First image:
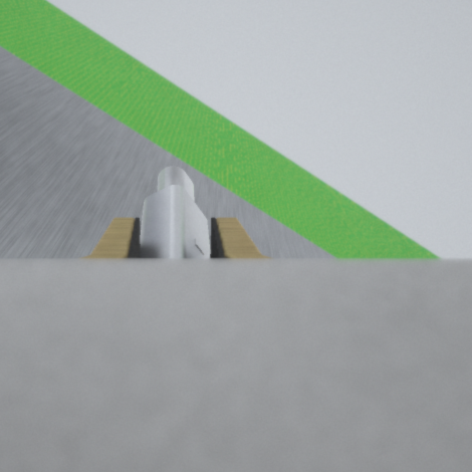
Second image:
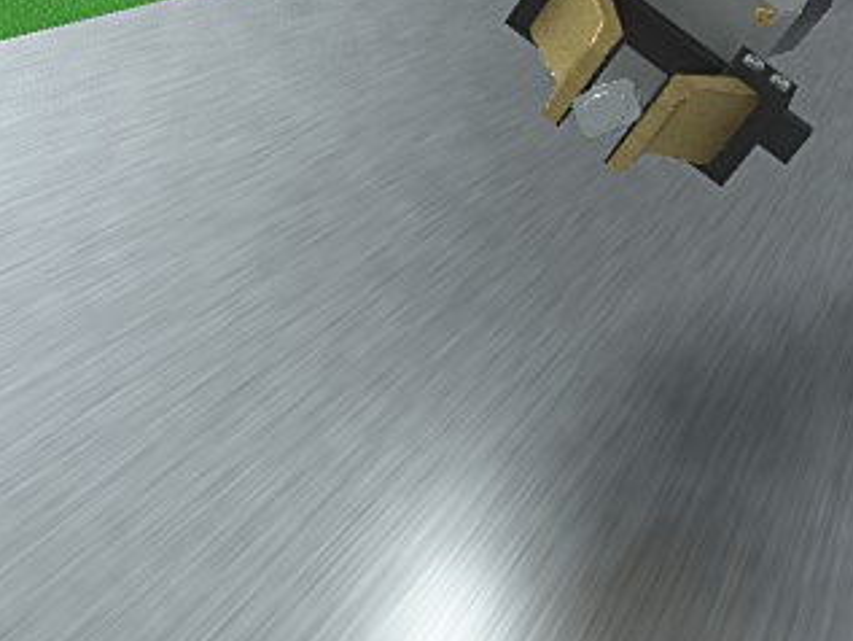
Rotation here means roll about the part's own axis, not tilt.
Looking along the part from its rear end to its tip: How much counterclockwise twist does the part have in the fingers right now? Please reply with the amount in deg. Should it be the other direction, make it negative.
30.9
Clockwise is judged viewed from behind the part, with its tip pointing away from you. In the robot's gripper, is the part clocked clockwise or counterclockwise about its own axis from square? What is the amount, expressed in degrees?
Counterclockwise, 30.9 deg
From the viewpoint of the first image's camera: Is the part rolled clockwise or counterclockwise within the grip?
Counterclockwise
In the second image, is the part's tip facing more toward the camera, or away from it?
Toward
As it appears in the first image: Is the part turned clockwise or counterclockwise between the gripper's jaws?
Counterclockwise
